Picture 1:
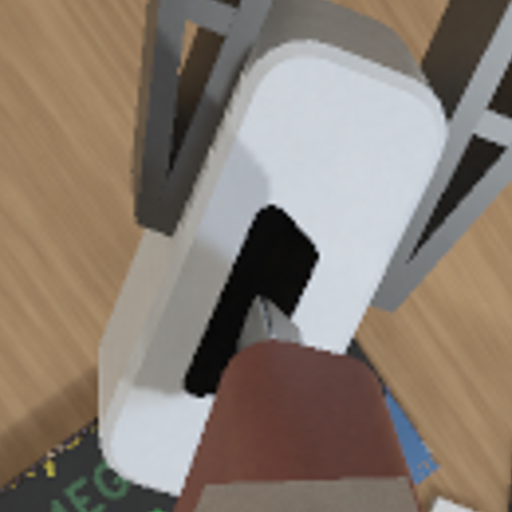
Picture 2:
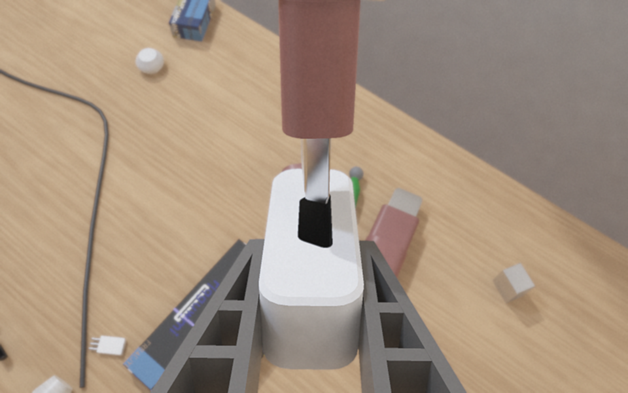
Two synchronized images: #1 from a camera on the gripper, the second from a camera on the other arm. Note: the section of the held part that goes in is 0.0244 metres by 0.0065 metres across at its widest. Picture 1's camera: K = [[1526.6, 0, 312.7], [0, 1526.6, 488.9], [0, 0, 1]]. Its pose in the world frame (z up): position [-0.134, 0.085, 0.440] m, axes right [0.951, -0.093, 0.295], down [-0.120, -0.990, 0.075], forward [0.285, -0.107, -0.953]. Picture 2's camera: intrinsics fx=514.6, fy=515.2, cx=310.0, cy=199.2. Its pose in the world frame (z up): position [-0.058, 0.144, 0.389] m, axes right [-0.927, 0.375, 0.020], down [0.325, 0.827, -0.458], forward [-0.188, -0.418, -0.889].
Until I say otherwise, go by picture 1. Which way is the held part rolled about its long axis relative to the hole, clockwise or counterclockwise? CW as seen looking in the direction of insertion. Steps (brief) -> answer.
Across its leading end, its midline runs from (227, 373) to (270, 383)
Matched to the hole, that would run from (227, 371) to (270, 385)
So it's rolled about 4° counterclockwise
Answer: counterclockwise
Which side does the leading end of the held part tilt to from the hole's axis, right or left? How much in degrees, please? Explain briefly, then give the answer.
Leading end at (249, 378)
20 mm back along its center line: (266, 467)
If it were straight, that would be at (266, 467)
The difference has a component of 0.6 px right
At about 9.13 px/mm, that's 0.6 / 9.13 = 0.1 mm
Its tail end leans asin(0.1 / 20) = 0° that way
Answer: 0°
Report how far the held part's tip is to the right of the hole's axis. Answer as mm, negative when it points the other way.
-2.2
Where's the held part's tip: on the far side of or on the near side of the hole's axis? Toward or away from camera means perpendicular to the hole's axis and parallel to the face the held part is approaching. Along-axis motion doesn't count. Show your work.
Picture 1: leading end at (249, 378), hole at (254, 311)
Picture 2: leading end at (313, 183), hole at (315, 218)
Let g be the gap along the axis, d the offset away from picture 1's camera, and s the offset to the right in picture 1
s ≈ -2.2 mm
In picture 1 it looks 7.7 mm out along the axis: 0.46 g + 0.89 d + 0.01 s = 7.7
In picture 2 it looks 9.7 mm out along the axis: 0.82 g + 0.48 d - 0.31 s = 9.7
Solving: g = 8.5 mm, d = 4.3 mm
Answer: far side
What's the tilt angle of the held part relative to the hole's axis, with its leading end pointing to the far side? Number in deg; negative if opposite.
0
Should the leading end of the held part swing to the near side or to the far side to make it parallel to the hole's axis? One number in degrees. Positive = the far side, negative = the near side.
0
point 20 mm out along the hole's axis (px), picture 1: (271, 391)
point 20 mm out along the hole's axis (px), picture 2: (316, 155)
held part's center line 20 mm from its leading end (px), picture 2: (314, 117)
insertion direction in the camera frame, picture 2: [-0.01, 0.84, 0.54]
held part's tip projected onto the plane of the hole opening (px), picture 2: (313, 208)
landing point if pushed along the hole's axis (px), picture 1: (242, 345)
